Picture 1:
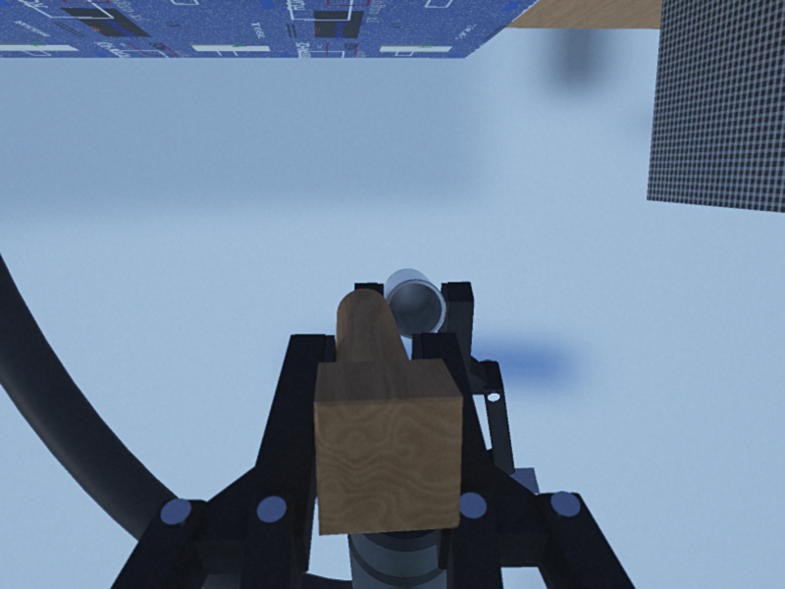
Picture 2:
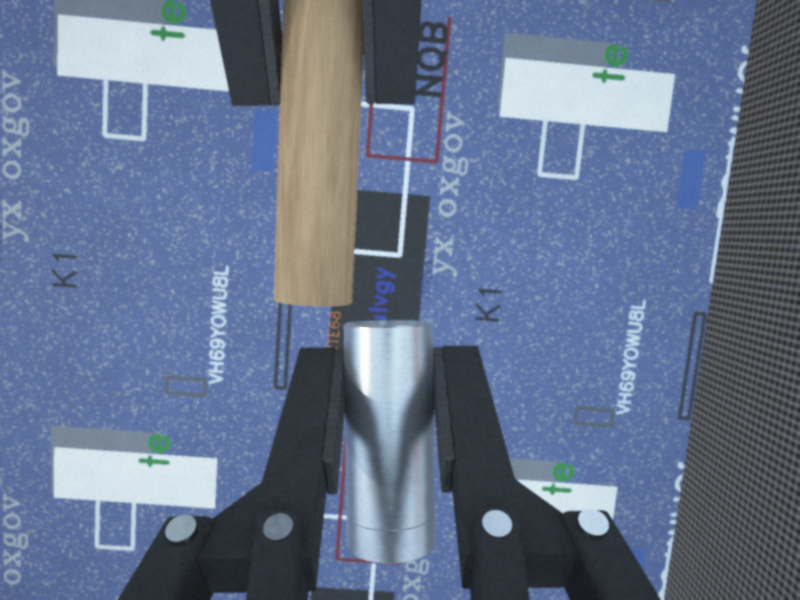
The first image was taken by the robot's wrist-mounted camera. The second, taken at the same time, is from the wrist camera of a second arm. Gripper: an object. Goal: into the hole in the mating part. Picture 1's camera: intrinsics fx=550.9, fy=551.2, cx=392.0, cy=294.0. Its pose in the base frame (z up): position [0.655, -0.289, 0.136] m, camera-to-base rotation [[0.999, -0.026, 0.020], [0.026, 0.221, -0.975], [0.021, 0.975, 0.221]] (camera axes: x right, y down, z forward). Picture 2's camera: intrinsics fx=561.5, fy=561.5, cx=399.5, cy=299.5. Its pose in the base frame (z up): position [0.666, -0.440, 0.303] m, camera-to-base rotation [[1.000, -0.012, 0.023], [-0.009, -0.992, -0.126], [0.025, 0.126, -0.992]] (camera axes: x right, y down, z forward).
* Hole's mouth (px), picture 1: [415, 309]
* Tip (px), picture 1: [363, 315]
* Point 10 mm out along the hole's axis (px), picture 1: [417, 314]
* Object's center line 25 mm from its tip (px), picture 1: [367, 337]
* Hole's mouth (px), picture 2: [388, 322]
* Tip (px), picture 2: [313, 301]
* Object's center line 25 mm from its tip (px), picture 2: [317, 186]
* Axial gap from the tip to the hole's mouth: 5.1 mm
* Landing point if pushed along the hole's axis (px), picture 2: [313, 324]
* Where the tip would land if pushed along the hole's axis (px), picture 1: [364, 312]
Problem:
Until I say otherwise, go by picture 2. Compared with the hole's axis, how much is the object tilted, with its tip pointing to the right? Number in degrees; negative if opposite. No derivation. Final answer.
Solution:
-3
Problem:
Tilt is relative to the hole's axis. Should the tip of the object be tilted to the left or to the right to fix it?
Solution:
The tip should be tilted to the right.
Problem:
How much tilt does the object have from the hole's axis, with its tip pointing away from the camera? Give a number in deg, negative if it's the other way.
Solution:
6
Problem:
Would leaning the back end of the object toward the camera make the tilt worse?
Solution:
Yes
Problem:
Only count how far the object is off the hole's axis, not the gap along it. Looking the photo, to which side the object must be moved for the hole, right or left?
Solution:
Right
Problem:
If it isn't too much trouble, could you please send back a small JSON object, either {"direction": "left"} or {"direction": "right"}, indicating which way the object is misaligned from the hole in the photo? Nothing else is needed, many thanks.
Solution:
{"direction": "left"}
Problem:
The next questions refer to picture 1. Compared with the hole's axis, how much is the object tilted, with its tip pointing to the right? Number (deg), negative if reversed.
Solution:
-4
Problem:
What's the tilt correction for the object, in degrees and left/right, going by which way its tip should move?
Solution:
4° right
